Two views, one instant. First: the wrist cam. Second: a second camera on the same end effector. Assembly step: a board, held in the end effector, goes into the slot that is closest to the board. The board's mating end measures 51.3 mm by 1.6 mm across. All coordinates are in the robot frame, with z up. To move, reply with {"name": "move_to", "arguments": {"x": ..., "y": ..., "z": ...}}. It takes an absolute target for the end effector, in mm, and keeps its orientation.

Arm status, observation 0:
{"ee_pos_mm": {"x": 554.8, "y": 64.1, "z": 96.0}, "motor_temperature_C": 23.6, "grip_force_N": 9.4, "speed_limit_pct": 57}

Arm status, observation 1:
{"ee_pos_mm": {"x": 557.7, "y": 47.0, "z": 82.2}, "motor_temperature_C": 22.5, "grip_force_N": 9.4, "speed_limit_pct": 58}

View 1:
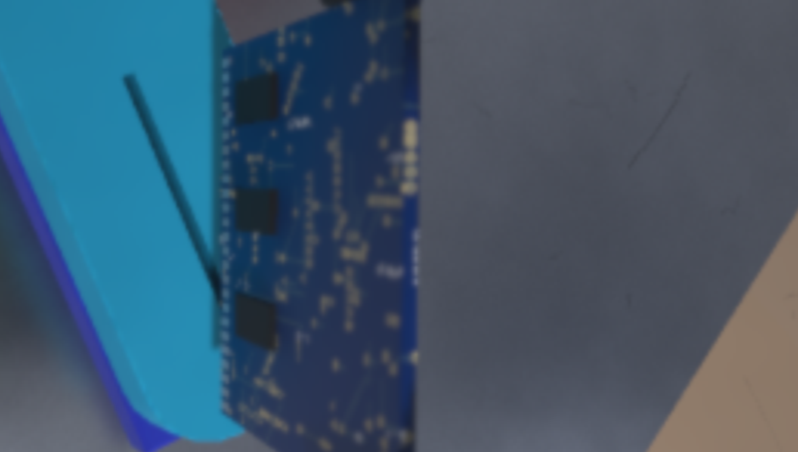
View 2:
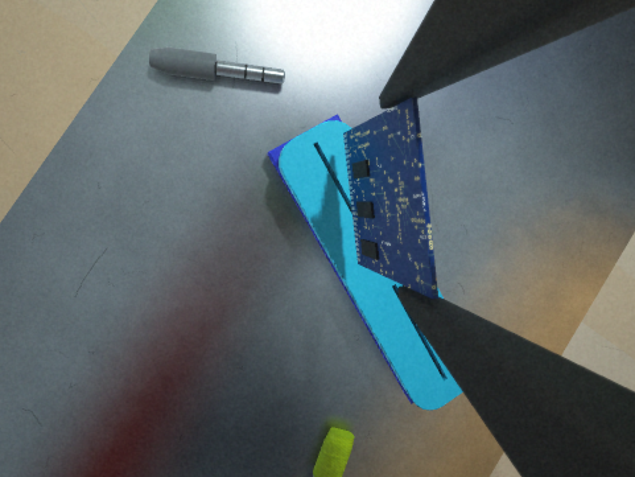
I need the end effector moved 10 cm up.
{"name": "move_to", "arguments": {"x": 557.7, "y": 47.0, "z": 182.2}}

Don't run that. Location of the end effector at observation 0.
{"x": 554.8, "y": 64.1, "z": 96.0}
